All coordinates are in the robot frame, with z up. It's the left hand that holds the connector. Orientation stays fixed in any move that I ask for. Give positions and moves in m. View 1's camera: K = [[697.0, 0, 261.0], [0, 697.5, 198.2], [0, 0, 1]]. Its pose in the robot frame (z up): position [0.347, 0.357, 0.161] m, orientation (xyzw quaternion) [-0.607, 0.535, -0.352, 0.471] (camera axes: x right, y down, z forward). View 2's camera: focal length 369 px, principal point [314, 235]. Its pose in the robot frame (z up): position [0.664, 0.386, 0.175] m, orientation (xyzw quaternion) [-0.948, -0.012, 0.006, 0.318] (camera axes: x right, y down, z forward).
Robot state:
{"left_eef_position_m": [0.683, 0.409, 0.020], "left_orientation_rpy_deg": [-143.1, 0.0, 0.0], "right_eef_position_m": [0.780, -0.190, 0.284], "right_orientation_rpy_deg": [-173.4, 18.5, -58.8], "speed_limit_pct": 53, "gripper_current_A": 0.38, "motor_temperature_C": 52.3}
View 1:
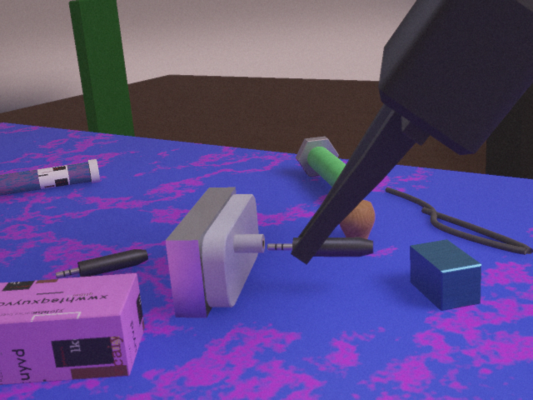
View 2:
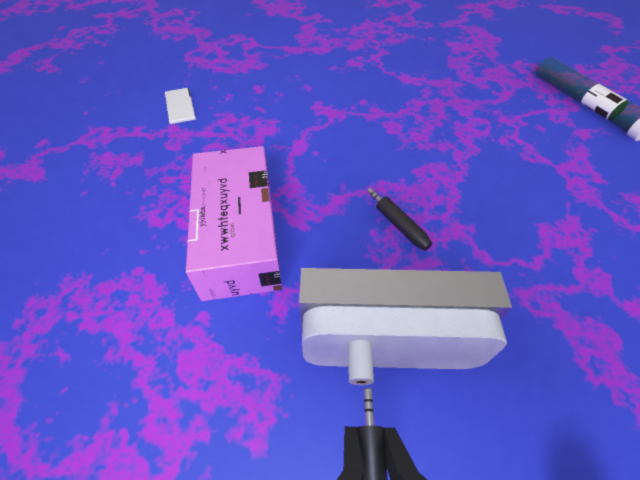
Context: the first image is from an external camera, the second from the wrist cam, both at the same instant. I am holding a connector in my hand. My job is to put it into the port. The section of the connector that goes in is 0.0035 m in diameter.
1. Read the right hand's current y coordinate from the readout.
-0.190

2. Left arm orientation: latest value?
[-143.1, 0.0, 0.0]
